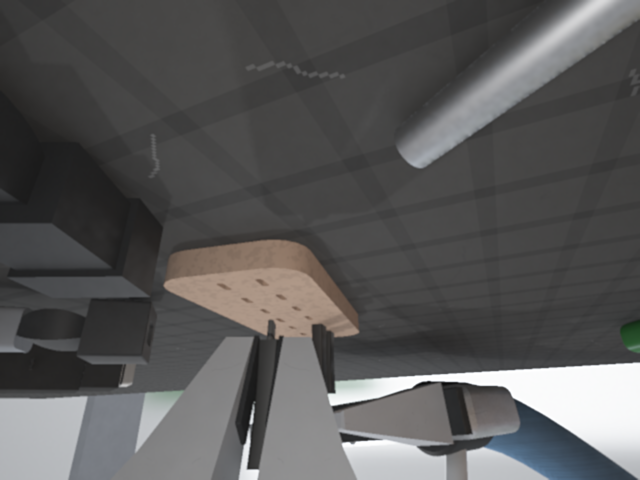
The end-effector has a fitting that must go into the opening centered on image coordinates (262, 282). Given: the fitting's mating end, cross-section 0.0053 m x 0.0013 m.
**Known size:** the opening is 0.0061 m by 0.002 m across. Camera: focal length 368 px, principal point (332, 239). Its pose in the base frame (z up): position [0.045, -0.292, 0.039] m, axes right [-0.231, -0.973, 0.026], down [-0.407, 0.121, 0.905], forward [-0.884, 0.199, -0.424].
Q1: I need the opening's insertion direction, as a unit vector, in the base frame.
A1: [0.00, 0.00, -1.00]

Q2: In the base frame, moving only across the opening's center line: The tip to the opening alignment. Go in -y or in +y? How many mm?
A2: +y, 5 mm

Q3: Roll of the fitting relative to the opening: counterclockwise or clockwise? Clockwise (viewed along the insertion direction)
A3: clockwise

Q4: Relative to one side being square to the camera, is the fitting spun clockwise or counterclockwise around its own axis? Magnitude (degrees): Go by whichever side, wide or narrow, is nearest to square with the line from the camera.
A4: counterclockwise, 9°

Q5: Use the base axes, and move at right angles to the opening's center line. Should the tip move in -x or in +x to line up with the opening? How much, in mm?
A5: -x, 4 mm

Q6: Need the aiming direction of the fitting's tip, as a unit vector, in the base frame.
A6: [-0.06, -0.01, -1.00]

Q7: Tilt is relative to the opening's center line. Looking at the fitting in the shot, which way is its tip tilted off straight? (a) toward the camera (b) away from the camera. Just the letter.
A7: b

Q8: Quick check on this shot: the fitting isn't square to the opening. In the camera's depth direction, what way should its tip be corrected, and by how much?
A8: Toward the camera, 3°

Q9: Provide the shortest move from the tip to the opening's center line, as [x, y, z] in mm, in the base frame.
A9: [-4.3, 5.0, 0.0]

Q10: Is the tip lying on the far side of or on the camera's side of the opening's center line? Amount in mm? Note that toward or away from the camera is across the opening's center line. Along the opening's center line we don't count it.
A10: camera's side, 6 mm

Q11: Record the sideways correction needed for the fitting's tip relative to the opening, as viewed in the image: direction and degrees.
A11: Left, 2°

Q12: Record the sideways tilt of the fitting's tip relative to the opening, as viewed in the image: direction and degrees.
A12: Right, 2°
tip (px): (272, 322)
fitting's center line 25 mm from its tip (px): (262, 443)
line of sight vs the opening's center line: 72°
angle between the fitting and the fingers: 28°
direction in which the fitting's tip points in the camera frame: [0.00, -0.88, 0.48]
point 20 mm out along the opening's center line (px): (257, 362)
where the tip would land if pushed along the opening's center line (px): (274, 275)
